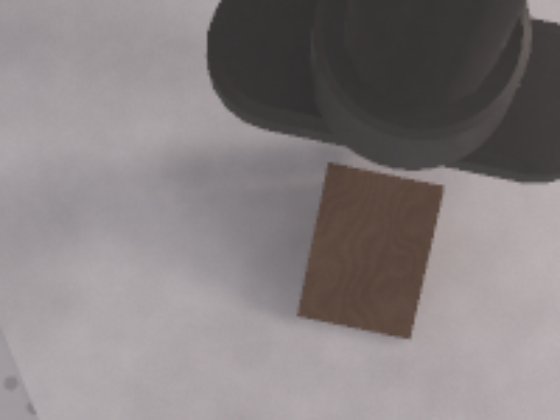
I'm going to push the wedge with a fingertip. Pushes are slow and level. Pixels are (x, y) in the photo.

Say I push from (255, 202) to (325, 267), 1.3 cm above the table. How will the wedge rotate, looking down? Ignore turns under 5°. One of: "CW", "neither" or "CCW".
CCW
